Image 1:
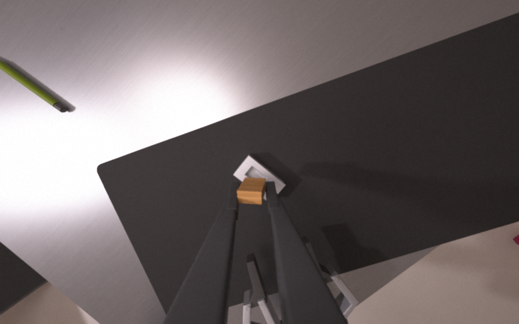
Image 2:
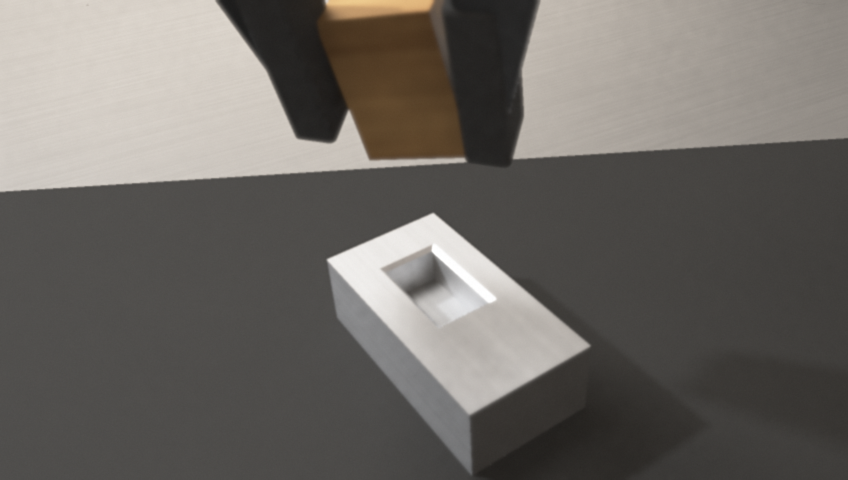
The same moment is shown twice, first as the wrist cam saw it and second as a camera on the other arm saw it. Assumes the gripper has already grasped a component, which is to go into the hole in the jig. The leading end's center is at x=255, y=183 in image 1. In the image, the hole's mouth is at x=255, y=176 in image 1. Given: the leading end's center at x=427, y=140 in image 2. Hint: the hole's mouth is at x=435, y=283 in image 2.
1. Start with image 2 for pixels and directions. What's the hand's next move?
Swing the component's tail end 12° right and 5° farther from the camera, pivoting on its leading end. Roll it 40° clockwise, as seen from its tail end. Shift the component 1.2 mm closer to the camera. Then guide it straight in.

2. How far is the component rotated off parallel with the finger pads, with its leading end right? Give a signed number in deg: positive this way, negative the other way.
11

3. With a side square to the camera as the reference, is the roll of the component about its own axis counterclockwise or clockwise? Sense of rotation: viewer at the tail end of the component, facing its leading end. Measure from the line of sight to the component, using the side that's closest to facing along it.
Clockwise
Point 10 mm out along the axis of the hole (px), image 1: x=255, y=178
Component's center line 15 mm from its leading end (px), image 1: x=252, y=190
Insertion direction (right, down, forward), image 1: [0.01, -0.16, 0.99]
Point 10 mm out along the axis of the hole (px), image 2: x=433, y=244
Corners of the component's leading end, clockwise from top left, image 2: x=387, y=123, x=485, y=119, x=471, y=158, x=369, y=160
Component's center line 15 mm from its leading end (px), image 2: x=404, y=69
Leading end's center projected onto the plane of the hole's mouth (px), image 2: x=436, y=279
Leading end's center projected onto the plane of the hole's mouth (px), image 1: x=255, y=175

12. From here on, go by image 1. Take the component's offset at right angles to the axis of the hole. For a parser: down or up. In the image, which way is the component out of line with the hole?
up

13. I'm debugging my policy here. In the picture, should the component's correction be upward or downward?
Downward

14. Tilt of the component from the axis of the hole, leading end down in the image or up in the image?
Up

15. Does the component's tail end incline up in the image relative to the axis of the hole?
No
